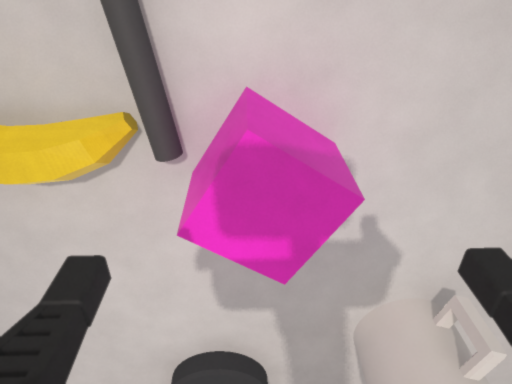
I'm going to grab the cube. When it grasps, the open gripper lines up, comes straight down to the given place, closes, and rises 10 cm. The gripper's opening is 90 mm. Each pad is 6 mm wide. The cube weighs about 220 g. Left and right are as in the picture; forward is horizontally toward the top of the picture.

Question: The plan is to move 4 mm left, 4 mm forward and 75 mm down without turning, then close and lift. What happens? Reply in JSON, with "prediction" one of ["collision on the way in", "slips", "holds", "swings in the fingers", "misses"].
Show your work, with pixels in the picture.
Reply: Open fingertips: (154, 135) and (365, 133)
Their height above the table: 54 mm
Way in: clear.
The fingers overlap it by 9 mm from their tips.
They meet a corner or a slope.
That's too steep for friction to hold.
Answer: {"prediction": "slips"}

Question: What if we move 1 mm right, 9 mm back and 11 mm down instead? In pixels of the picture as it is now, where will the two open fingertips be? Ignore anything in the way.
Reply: (132, 263) and (435, 257)

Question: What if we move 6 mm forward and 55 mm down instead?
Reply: (152, 151) and (390, 148)
